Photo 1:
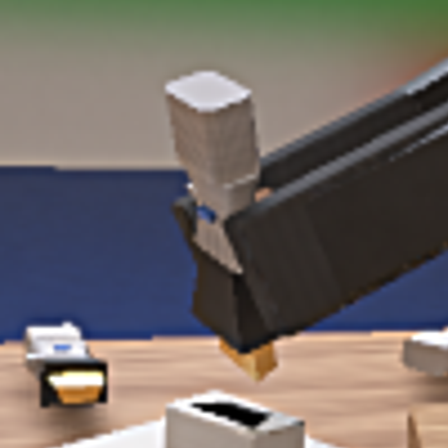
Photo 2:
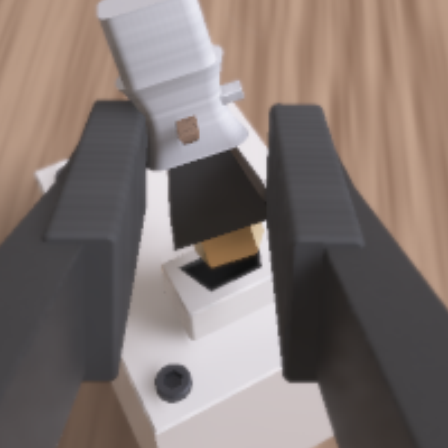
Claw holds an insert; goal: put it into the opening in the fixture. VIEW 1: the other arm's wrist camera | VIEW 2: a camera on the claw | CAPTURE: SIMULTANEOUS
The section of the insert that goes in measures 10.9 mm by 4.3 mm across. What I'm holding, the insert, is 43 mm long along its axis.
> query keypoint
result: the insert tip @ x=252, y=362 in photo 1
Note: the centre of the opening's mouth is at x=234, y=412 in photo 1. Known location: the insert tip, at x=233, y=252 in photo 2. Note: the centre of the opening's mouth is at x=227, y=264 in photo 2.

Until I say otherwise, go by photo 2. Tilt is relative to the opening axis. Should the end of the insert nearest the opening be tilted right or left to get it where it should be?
left

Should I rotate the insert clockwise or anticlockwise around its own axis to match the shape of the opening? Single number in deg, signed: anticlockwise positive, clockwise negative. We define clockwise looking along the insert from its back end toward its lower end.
16

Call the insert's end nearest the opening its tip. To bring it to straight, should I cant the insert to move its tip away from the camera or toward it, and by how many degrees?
Tip away from the camera, 17°

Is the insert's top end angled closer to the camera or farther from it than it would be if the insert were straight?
It's angled farther from the camera.

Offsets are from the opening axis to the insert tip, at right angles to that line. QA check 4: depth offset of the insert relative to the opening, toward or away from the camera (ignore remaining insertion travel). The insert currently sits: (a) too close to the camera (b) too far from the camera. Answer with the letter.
a

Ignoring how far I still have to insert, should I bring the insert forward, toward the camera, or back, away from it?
I should bring it back.
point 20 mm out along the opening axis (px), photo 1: x=241, y=277
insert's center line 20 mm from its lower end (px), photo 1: x=232, y=243
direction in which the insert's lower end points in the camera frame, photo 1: [0.12, 0.90, 0.41]
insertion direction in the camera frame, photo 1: [-0.05, 0.99, 0.12]
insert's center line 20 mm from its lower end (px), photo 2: x=195, y=142
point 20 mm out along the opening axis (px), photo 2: x=219, y=182
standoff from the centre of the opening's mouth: 6.9 mm
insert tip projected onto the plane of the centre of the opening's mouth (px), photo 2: x=235, y=278
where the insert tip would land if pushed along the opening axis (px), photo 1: x=249, y=408

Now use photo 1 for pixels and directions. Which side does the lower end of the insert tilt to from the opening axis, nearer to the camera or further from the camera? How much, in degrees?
further, 18°

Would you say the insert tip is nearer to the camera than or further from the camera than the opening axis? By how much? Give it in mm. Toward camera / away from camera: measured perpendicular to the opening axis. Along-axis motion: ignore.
further, 2.1 mm

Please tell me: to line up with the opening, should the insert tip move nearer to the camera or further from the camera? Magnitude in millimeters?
nearer, 2.1 mm
